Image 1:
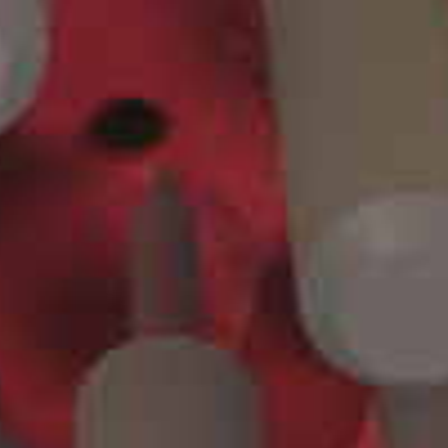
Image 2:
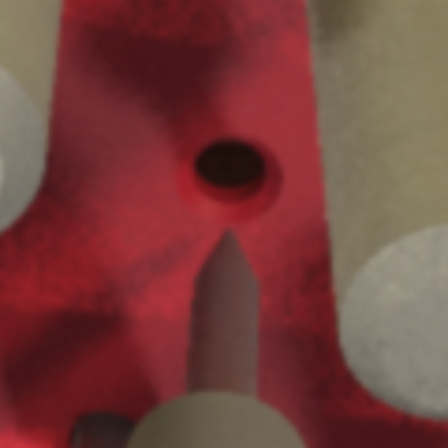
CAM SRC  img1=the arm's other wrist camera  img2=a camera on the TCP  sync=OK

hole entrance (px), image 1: (130, 139)
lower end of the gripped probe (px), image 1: (164, 168)
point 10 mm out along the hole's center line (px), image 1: (130, 207)
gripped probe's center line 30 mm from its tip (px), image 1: (168, 420)
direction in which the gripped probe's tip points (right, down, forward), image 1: [-0.01, -0.48, 0.87]
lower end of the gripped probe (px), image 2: (228, 232)
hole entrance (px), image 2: (229, 179)
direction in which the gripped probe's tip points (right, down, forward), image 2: [0.05, -0.46, 0.89]
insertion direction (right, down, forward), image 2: [0.00, -0.46, 0.89]
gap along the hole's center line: 3.5 mm
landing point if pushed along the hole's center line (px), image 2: (228, 209)
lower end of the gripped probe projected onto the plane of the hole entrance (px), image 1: (164, 145)
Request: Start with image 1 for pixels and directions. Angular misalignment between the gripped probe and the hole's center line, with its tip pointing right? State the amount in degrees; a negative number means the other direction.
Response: 1
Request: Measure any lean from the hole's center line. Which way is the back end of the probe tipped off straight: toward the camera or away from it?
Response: The back end is tipped away from the camera.
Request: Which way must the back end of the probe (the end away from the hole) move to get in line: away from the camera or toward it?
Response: Toward it
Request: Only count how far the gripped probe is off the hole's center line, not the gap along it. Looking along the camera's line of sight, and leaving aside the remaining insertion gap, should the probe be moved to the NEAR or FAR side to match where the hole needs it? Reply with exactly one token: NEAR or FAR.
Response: NEAR
